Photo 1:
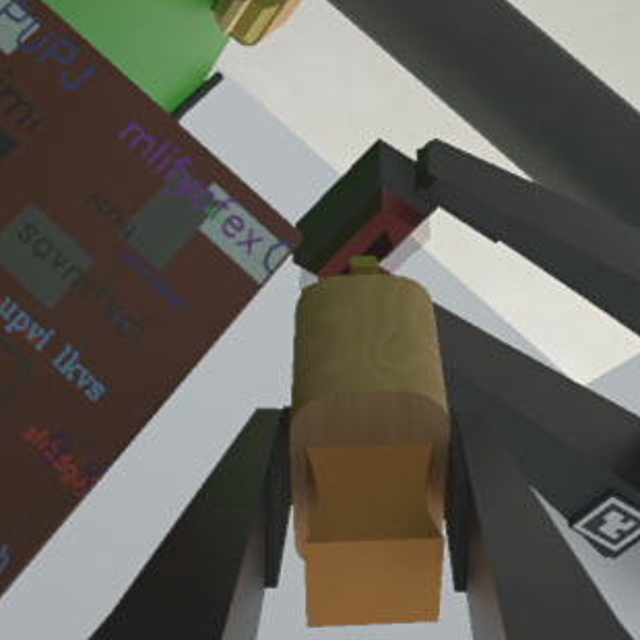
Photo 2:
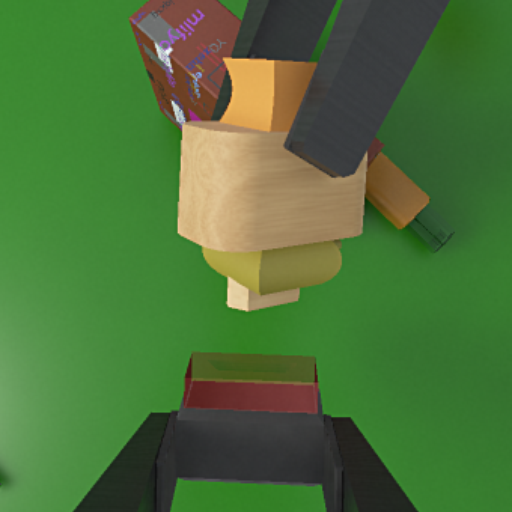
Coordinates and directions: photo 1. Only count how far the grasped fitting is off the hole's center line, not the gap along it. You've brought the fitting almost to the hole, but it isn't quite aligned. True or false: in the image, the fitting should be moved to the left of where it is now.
False

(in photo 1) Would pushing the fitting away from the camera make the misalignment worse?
No

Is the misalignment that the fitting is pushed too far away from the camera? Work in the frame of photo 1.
No

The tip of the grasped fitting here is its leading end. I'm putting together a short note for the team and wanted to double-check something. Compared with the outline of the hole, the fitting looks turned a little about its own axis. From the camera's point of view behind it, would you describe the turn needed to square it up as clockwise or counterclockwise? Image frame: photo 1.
Clockwise

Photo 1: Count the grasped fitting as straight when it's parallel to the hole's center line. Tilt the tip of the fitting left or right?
Right

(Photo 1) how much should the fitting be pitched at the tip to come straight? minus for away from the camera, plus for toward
+2°
